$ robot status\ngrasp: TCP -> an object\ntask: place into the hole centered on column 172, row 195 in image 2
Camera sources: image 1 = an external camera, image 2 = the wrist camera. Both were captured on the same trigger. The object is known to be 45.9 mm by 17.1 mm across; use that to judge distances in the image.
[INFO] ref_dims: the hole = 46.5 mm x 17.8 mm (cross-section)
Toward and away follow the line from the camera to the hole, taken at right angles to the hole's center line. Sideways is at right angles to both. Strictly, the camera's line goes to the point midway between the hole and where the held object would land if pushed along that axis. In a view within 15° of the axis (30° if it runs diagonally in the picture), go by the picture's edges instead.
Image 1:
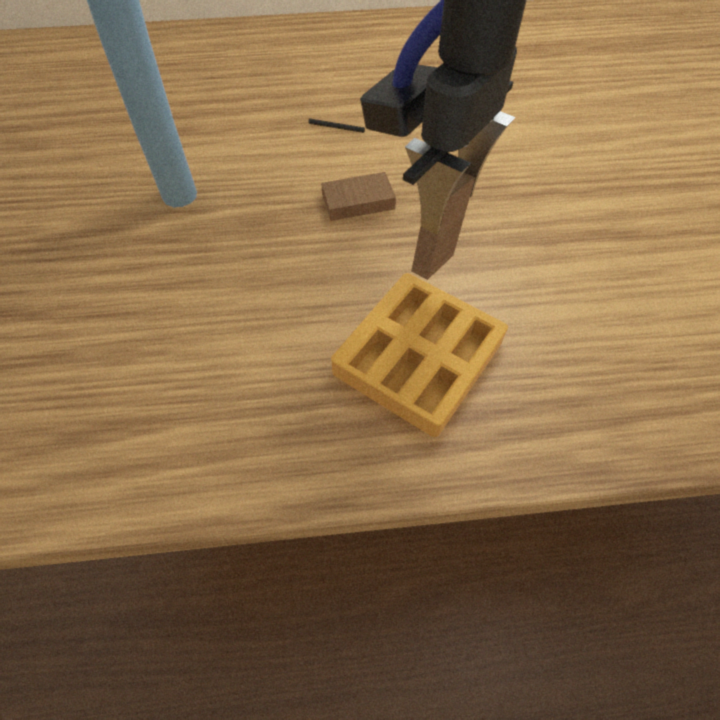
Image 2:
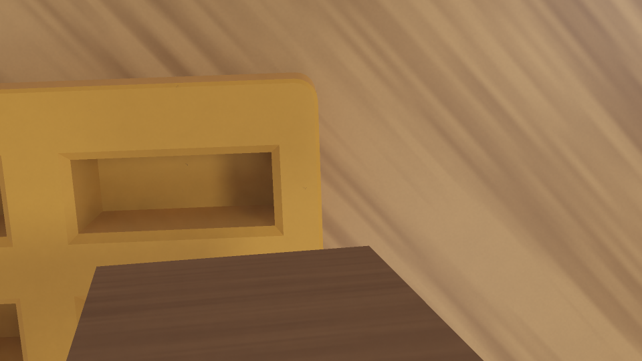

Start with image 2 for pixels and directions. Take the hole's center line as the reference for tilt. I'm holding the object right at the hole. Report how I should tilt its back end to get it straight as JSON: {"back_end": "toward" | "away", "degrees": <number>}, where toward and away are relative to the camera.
{"back_end": "away", "degrees": 6}
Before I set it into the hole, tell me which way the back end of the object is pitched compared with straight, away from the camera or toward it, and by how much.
Toward the camera by 6°
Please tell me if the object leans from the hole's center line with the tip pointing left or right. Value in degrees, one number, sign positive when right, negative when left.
-9
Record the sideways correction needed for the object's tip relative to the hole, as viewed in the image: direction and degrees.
Right, 9°
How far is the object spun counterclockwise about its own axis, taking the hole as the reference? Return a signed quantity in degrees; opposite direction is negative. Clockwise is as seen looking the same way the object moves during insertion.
-1
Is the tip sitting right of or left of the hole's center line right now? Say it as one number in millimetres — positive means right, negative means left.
21
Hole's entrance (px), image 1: (408, 304)
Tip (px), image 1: (432, 263)
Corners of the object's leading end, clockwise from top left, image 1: (411, 271), (437, 248), (452, 256), (427, 279)
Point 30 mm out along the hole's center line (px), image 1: (411, 284)
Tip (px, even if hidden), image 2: (239, 302)
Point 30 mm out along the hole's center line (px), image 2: (144, 231)
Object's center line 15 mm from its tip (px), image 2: (249, 337)
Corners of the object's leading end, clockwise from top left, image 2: (101, 268), (364, 248), (364, 332), (108, 358)
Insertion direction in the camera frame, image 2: [-0.03, -0.21, 0.98]
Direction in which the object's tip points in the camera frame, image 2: [-0.21, -0.19, 0.96]
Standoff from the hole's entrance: 46 mm
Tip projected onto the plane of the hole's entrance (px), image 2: (255, 228)
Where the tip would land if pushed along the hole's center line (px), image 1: (427, 296)
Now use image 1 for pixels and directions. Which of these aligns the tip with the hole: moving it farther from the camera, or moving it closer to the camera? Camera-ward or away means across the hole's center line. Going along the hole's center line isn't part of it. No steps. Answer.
Closer
